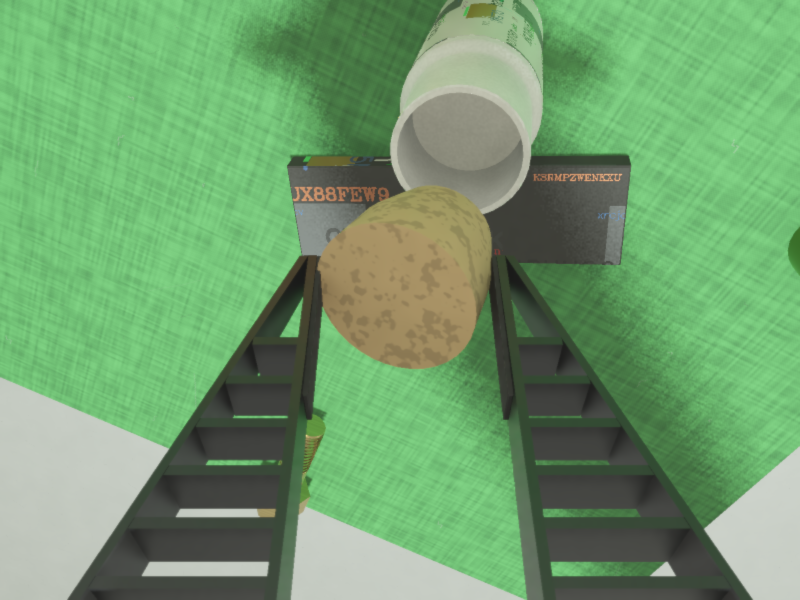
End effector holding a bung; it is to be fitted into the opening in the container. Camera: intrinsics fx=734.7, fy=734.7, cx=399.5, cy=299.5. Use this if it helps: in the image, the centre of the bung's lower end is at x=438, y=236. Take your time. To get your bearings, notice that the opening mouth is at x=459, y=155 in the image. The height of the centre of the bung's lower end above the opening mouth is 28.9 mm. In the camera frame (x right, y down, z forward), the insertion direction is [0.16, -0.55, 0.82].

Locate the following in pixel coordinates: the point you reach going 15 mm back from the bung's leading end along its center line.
x=412, y=273

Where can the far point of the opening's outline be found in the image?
x=445, y=210

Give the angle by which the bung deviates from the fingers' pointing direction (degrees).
25

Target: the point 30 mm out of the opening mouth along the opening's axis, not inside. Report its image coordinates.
x=444, y=214

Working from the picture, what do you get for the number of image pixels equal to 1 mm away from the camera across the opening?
4.1

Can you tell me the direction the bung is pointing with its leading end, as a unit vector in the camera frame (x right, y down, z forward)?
[0.36, -0.52, 0.77]

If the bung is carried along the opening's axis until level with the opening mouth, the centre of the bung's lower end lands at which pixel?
x=452, y=177

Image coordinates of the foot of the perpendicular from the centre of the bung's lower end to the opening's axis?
x=445, y=212

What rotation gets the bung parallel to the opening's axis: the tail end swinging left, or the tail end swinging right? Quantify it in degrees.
12° right

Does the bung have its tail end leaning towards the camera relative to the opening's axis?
no

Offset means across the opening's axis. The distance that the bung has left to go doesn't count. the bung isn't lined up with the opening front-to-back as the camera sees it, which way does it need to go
forward, toward the camera

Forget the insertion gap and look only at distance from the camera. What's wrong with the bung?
Too far from the camera.
